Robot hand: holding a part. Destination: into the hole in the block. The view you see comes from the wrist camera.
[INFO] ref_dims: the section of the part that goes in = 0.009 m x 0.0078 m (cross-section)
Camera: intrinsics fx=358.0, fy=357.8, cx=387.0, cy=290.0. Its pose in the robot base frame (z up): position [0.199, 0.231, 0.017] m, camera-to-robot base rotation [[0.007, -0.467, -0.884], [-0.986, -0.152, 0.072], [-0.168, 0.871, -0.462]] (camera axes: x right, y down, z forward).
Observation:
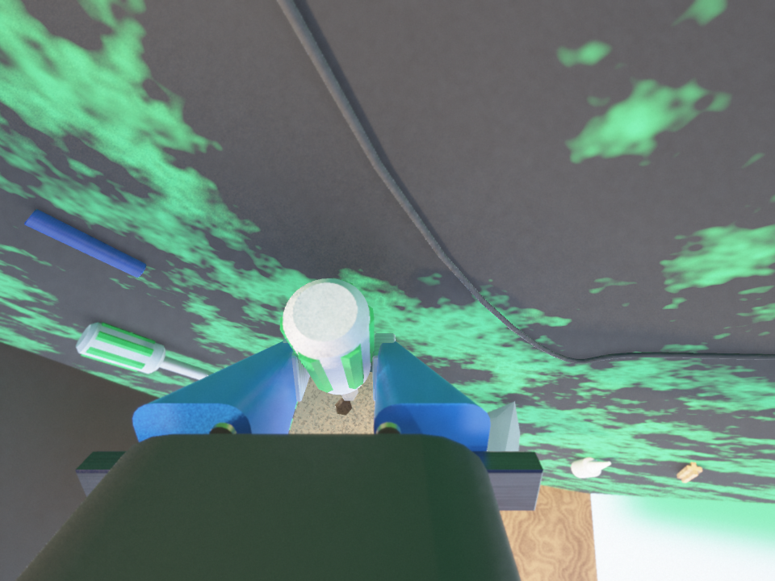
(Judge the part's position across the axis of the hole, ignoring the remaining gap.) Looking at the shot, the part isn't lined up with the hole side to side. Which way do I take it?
Left
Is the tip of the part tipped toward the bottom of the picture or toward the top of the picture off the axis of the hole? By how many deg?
0.3° up
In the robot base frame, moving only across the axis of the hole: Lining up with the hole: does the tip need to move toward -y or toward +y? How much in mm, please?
2.8 mm +y
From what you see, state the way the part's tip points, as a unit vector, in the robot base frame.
[-1.00, 0.03, 0.00]
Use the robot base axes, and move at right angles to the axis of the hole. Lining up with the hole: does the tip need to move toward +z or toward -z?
+z
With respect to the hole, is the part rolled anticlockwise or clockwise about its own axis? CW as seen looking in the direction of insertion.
Anticlockwise
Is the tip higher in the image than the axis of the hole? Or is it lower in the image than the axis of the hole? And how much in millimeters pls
4.8 mm higher
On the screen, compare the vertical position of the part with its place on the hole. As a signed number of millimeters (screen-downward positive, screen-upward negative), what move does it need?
+4.8 mm
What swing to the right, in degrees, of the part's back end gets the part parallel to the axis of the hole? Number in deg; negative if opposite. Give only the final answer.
-1.4
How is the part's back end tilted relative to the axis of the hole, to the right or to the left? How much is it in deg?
1.4° right
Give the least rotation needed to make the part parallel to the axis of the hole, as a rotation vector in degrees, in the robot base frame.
[0, 0, 1]
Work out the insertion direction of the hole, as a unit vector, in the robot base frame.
[-1.00, 0.00, 0.00]
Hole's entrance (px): x=343, y=406
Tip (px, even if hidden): x=349, y=392
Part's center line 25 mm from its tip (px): x=345, y=380
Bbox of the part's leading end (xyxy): [341, 385, 356, 399]
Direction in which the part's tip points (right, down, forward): [-0.03, 0.46, 0.89]
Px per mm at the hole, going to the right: 2.0
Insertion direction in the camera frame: [-0.01, 0.47, 0.88]
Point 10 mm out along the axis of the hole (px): x=341, y=402
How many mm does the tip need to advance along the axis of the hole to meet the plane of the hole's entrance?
Hard to tell from nearly end-on: about 7 to 28 mm. A side view would help.
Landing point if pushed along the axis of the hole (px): x=351, y=396
